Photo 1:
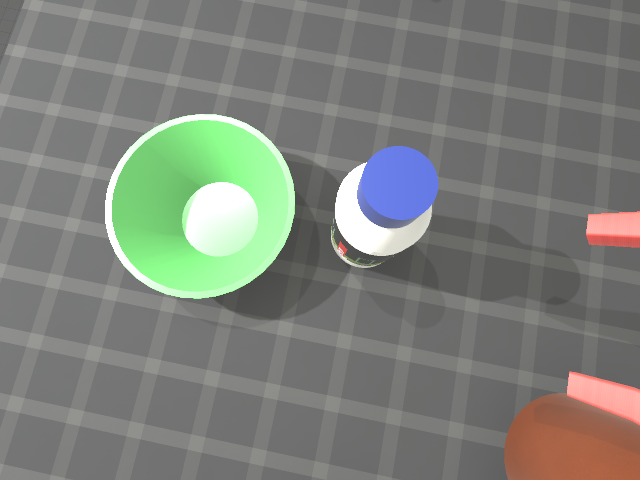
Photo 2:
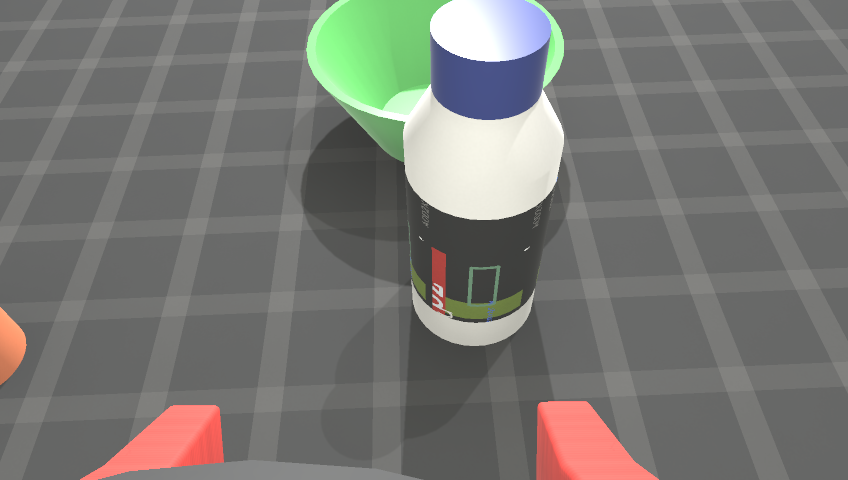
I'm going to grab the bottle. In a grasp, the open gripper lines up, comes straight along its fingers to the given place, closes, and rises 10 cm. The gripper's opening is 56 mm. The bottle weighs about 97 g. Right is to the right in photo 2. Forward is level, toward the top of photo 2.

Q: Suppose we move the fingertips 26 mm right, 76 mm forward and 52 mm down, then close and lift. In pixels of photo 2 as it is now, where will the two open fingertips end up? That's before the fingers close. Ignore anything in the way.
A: (395, 275) and (572, 272)

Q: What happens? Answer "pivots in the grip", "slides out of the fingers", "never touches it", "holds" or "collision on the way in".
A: holds

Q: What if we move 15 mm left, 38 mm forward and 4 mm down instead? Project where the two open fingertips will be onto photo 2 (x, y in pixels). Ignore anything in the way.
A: (194, 286) and (446, 283)

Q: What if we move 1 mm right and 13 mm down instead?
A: (246, 473) and (535, 471)

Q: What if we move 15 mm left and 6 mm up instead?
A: (128, 436) and (454, 433)

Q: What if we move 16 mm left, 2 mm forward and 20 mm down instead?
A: (170, 474) and (443, 472)

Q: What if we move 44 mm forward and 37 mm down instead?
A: (292, 342) and (502, 339)
